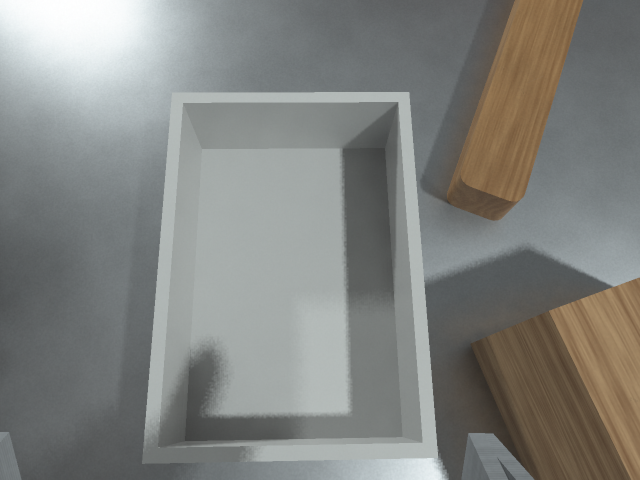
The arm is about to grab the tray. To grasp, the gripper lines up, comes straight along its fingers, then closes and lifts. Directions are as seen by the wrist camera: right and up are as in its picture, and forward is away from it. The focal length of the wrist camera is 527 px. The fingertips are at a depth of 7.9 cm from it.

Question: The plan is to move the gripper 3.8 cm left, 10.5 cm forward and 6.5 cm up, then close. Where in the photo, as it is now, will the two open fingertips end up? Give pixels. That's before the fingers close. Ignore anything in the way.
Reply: (80, 145) and (273, 147)

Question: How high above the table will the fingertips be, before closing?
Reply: 2.7 cm

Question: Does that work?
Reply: Yes.

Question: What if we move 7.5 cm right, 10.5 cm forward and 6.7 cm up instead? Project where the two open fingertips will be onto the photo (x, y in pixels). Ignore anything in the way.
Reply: (406, 139) and (597, 141)
